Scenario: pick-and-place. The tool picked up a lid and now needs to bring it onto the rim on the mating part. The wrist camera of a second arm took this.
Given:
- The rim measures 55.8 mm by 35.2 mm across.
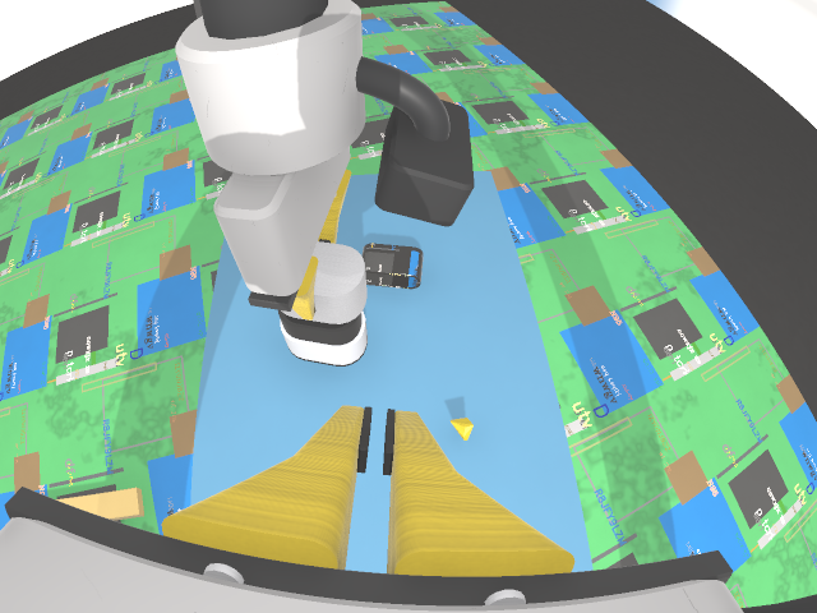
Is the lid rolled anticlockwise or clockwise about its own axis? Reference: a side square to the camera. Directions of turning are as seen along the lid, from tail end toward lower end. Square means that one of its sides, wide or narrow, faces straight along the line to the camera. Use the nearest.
Clockwise

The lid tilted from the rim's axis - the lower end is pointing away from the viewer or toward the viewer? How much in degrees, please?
0 degrees

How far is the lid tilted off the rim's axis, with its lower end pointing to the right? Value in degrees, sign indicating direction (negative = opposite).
0

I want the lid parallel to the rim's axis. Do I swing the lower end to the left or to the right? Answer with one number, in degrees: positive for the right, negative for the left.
0

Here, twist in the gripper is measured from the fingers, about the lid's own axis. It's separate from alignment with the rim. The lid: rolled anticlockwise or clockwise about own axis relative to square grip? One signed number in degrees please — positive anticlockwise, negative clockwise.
0
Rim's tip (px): [318, 306]
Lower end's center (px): [320, 295]
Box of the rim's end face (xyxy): [277, 282, 360, 331]
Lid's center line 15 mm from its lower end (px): [317, 281]
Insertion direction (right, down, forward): [-0.04, 0.55, 0.83]
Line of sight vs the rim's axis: 34 degrees
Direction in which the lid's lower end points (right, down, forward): [-0.04, 0.56, 0.83]
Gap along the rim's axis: 11 mm
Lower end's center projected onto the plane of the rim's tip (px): [323, 305]
